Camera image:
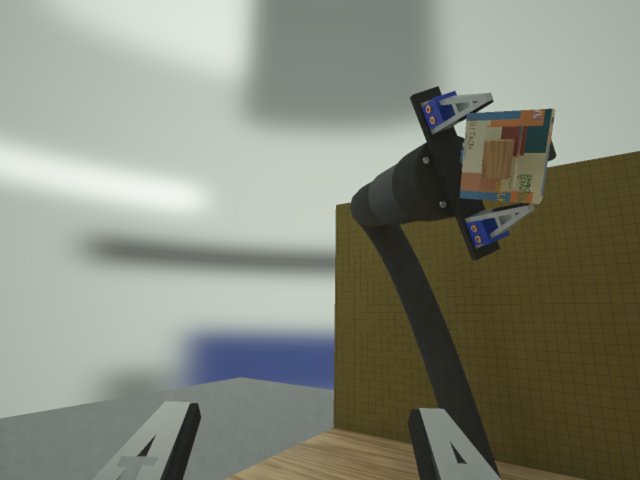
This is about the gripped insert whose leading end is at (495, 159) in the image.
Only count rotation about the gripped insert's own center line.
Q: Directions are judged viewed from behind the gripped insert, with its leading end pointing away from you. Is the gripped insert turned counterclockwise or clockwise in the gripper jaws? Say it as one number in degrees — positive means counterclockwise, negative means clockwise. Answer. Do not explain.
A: +24
